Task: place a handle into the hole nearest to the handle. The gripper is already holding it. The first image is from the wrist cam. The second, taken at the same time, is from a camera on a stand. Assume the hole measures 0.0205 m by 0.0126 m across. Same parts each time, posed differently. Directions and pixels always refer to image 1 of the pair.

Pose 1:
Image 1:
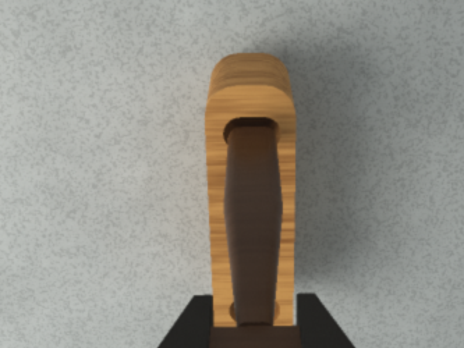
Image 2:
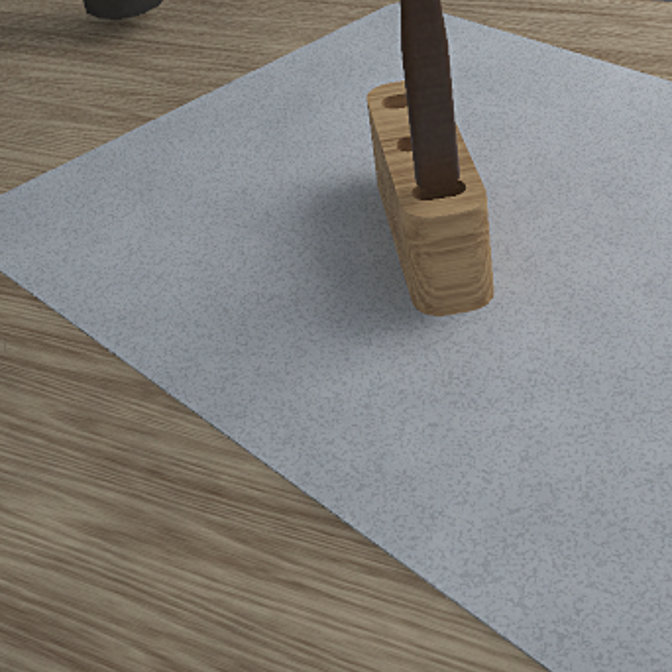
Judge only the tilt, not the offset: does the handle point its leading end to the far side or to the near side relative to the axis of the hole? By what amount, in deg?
0°
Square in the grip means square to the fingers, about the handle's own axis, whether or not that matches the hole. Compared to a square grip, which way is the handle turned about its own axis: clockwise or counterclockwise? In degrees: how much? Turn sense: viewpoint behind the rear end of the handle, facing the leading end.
0°
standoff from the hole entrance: 0.9 mm

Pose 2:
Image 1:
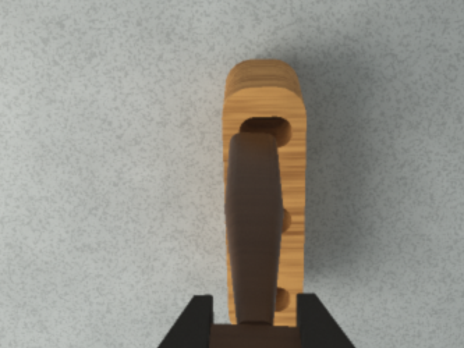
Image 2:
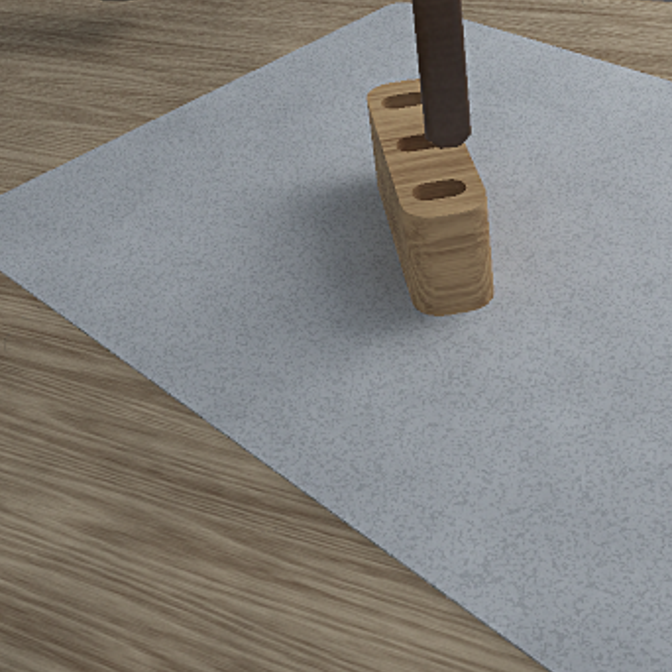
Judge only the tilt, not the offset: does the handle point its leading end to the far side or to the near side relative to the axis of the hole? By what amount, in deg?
0°
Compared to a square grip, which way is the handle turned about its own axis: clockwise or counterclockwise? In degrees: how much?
clockwise, 3°
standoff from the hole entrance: 20.9 mm

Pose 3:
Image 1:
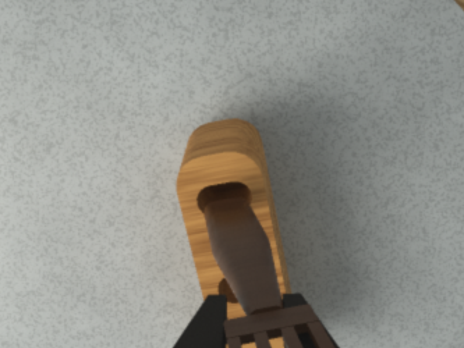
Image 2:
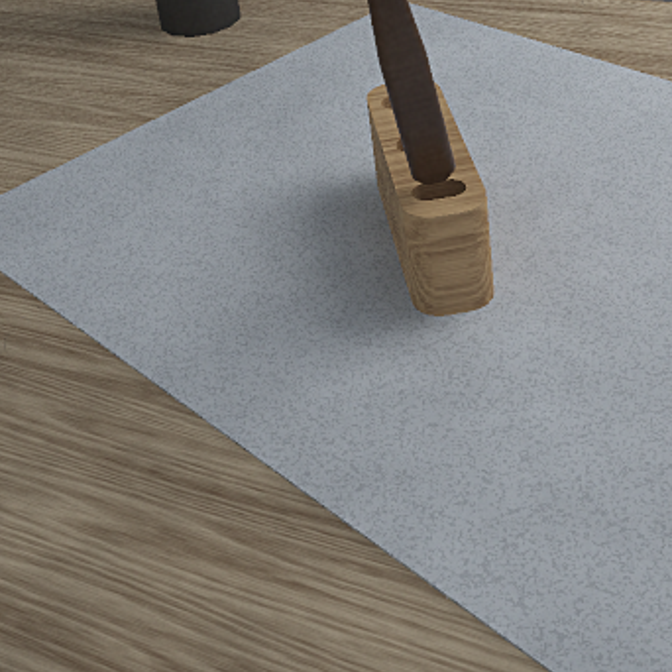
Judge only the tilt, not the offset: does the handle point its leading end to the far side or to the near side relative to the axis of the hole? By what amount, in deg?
far side, 12°
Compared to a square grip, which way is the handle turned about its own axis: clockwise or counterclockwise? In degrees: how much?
counterclockwise, 8°
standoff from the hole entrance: 3.6 mm

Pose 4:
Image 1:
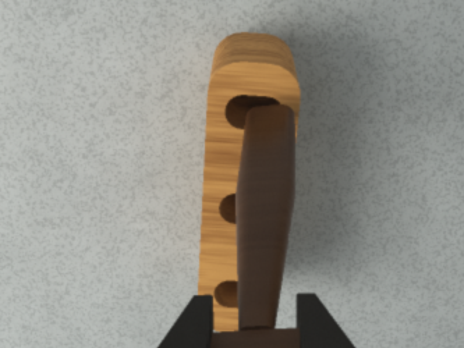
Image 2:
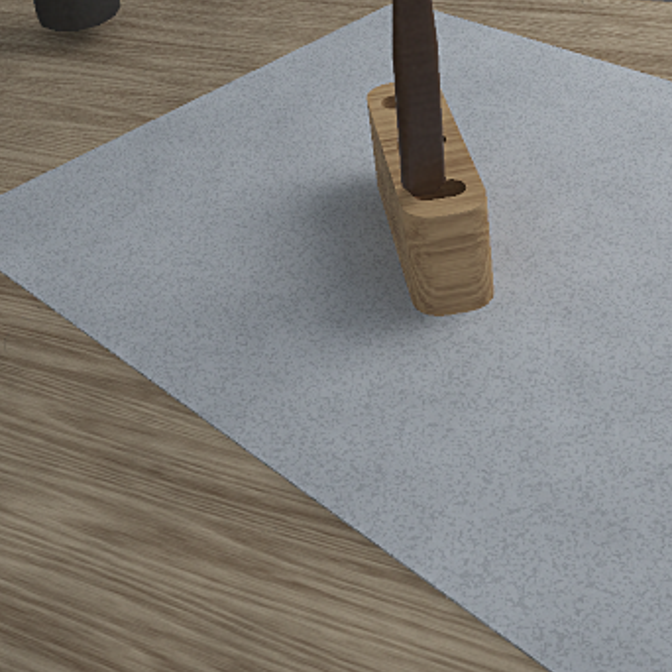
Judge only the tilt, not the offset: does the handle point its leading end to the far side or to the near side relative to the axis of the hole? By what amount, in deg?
near side, 4°
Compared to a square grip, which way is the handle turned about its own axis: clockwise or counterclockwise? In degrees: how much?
counterclockwise, 5°
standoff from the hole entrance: 0.6 mm

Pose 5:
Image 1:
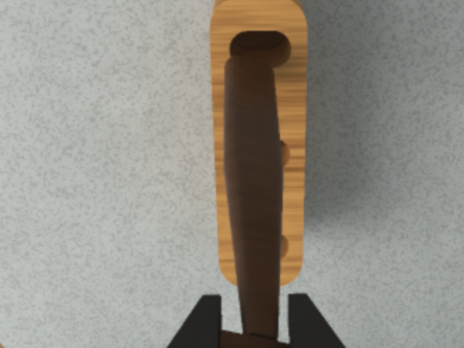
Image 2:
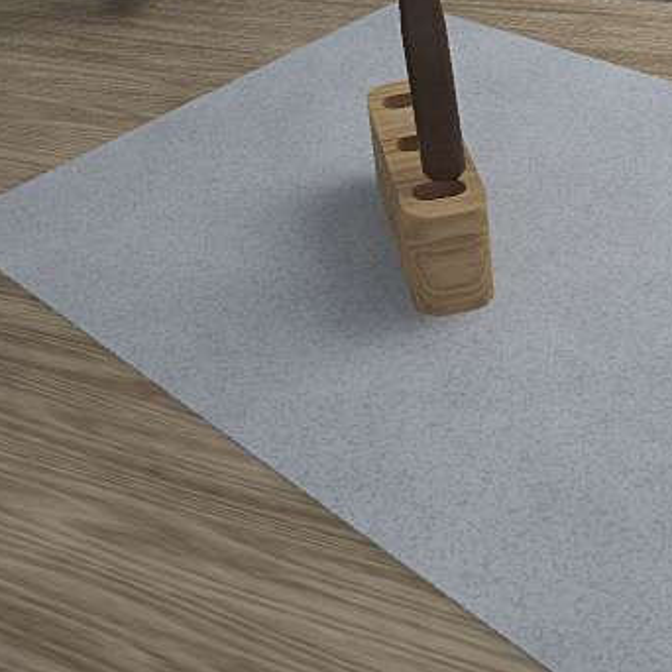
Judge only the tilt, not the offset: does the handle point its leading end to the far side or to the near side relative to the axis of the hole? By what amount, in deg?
near side, 14°
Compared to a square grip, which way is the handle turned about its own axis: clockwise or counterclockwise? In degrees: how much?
clockwise, 20°
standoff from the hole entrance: 1.0 mm
